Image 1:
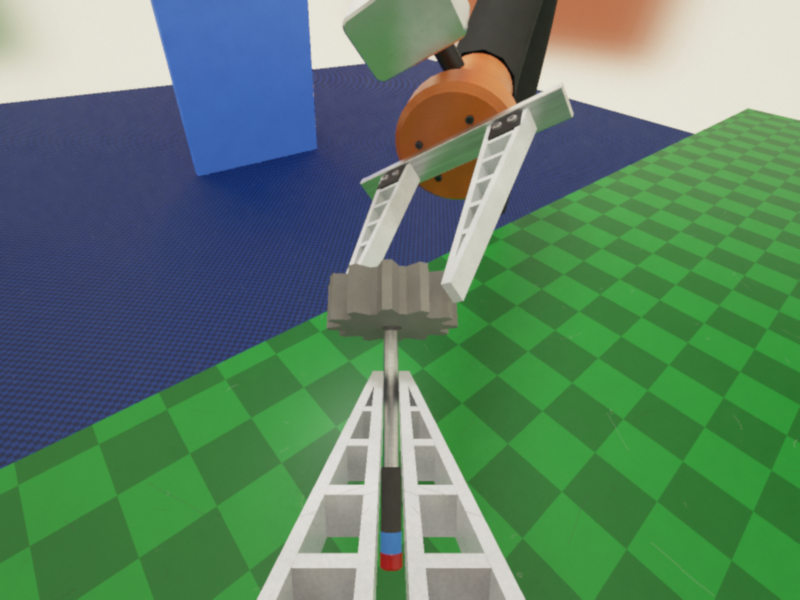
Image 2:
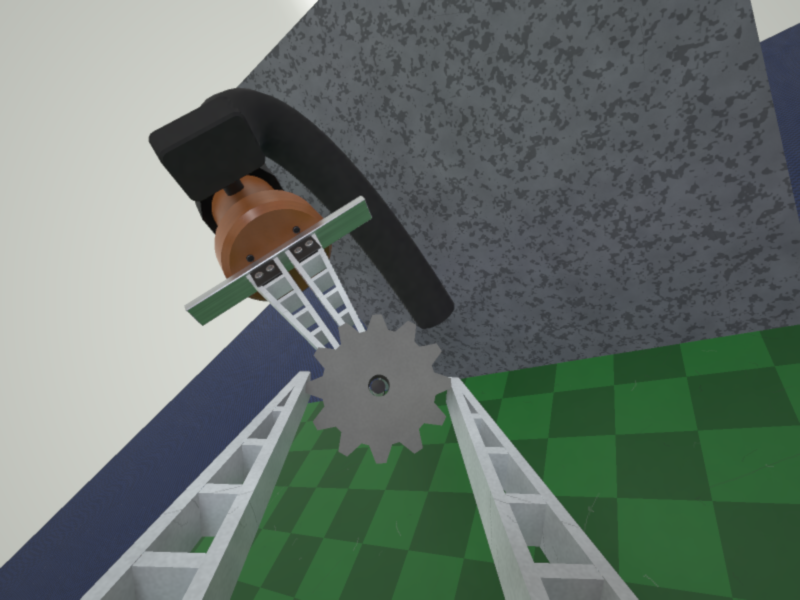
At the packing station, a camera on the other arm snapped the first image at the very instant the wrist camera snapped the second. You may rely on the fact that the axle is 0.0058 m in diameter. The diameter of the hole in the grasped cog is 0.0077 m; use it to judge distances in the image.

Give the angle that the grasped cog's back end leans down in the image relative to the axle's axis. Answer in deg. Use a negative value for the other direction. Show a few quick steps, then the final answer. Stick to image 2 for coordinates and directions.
Leading end at [378, 388]
10 mm back along its center line: [378, 386]
If it were straight, that would be at [378, 386]
The difference has a component of 0.0 px up in the image
At about 2.73 px/mm, that's 0.0 / 2.73 = 0.0 mm
Its back end leans asin(0.0 / 10) = 0° that way
So: 0
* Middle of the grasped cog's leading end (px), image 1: [391, 328]
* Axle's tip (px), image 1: [391, 331]
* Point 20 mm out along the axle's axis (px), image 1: [391, 284]
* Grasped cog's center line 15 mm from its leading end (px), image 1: [391, 292]
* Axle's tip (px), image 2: [378, 386]
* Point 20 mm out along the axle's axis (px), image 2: [378, 383]
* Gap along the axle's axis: 1.8 mm
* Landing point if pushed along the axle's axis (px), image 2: [378, 388]
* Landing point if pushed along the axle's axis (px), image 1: [391, 332]
